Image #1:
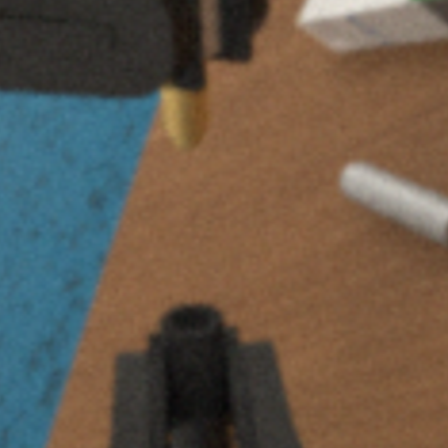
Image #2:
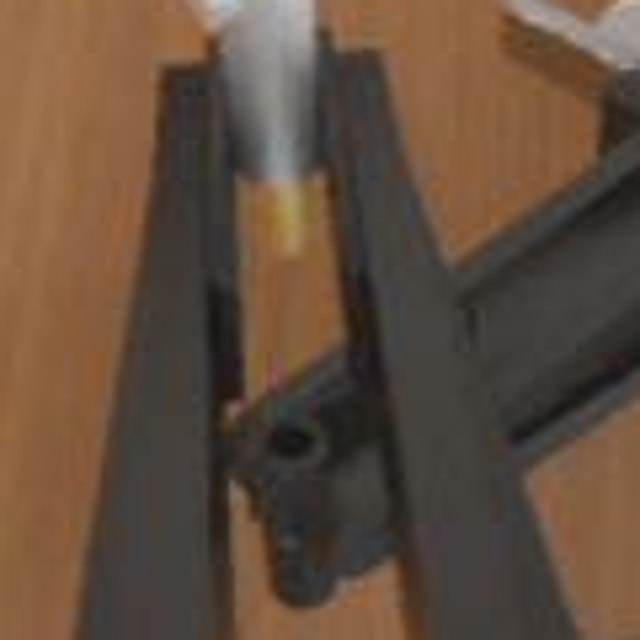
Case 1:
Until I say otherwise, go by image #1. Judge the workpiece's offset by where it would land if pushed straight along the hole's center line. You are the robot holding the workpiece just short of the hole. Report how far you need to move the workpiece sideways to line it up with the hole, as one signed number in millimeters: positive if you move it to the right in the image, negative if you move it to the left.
-1 mm

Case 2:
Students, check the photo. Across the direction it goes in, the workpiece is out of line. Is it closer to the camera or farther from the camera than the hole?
Closer
